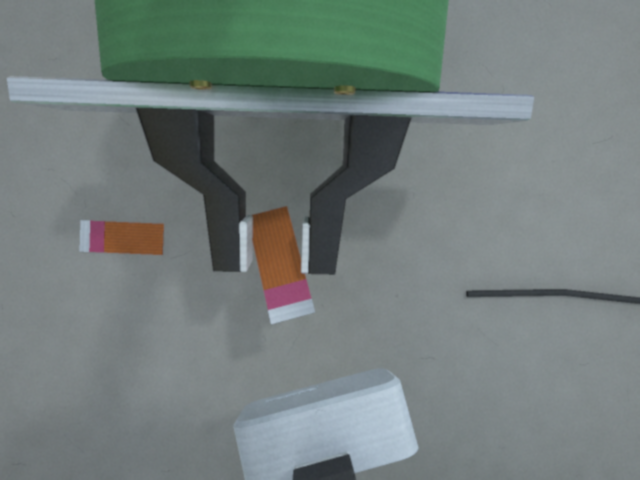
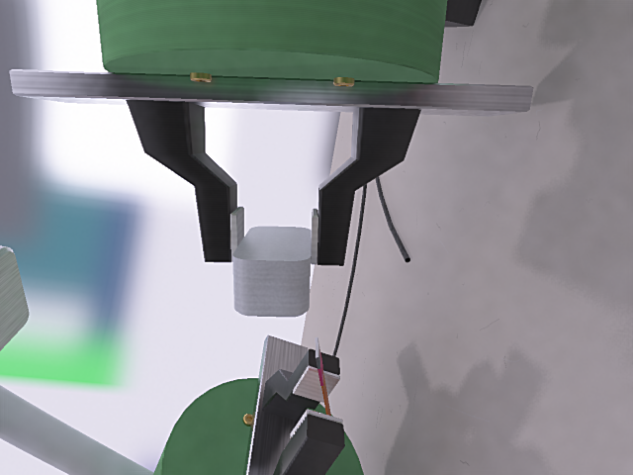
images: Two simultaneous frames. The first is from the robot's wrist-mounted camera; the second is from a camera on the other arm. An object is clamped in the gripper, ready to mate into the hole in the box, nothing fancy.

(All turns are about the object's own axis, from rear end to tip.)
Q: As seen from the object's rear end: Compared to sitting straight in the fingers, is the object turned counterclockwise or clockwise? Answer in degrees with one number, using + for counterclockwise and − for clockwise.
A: -3

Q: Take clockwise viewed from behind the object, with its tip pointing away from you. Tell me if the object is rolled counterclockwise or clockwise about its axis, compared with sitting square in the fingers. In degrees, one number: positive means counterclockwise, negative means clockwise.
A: -3

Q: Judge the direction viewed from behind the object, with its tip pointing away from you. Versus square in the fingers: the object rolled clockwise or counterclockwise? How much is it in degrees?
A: Clockwise, 3°
